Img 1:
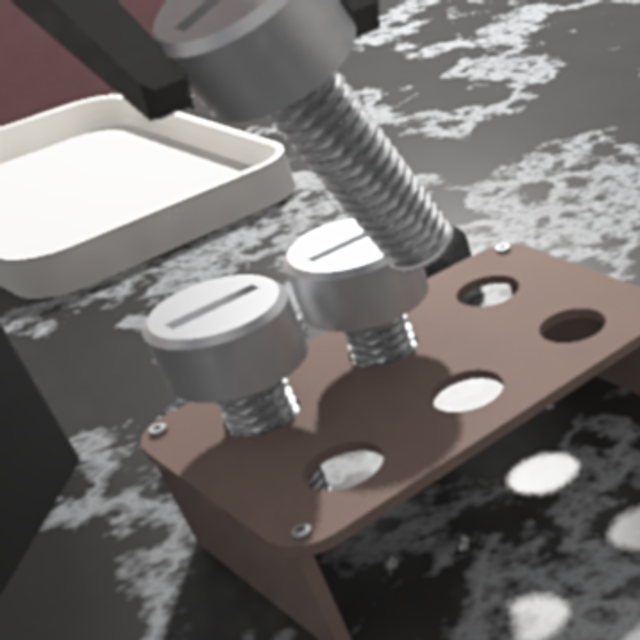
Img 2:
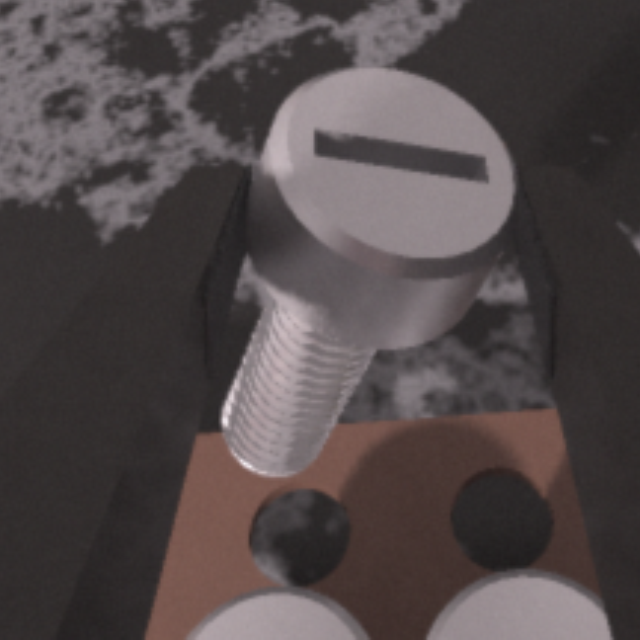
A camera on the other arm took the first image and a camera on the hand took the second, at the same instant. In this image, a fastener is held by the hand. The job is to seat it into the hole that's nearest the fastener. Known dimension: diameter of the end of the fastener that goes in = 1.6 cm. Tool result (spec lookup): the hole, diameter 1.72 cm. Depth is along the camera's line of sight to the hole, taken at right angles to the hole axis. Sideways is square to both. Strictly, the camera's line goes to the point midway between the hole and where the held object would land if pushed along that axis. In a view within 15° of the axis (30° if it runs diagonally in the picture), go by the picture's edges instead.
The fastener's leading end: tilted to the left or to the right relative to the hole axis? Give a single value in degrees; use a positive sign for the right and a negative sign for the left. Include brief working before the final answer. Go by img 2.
Leading end at (273, 426)
50 mm back along its center line: (370, 222)
If it were straight, that would be at (219, 219)
The difference has a component of 145.0 px to the right
At about 8.4 px/mm, that's 145.0 / 8.4 = 17.3 mm
Its top leans asin(17.3 / 50) = 20° that way, so its leading end points to the left
Answer: -20
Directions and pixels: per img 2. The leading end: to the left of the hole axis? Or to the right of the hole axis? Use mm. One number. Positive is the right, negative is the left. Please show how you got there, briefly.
Leading end at (273, 426), hole at (299, 532)
Gap along the axis ≈ 37.7 mm
Pushed straight in, it lands at (302, 536)
Its miss has a component of 1.0 px to the right
Scale that way ≈ 6.1 px/mm
Offset = 1.0 / 6.1 = 0.2 mm
Answer: 0.2
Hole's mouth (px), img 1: (466, 389)
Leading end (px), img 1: (421, 246)
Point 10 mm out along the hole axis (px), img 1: (456, 354)
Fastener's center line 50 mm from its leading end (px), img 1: (271, 53)
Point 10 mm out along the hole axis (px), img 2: (292, 505)
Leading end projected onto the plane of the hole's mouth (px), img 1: (463, 389)
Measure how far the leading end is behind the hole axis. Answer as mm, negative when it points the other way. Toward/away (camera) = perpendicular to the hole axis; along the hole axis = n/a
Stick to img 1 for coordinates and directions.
0.4
